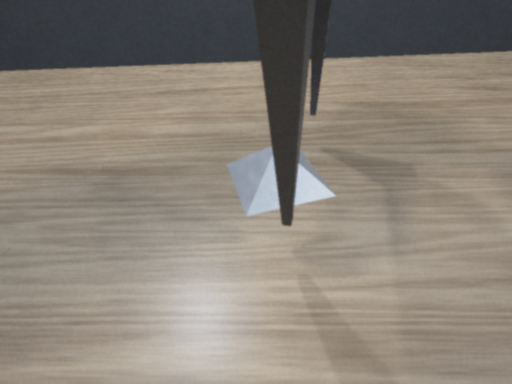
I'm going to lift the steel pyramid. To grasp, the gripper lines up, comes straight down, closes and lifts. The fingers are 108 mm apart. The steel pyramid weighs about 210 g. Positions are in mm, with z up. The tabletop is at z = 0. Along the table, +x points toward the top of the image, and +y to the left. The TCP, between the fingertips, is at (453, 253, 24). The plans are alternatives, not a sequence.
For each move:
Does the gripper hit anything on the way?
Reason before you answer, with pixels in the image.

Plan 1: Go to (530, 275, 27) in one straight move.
Path of the gripper's tip: (303, 155) to (263, 99)
Height above the table: 24 mm to 27 mm
Nothing is in the way.
Answer: No.

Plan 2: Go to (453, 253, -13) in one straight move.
Path of the gripper's tip: (303, 155) to (300, 203)
Height above the table: 24 mm to -13 mm
After 24 mm, a finger hits the table at (308, 143).
Answer: Yes.
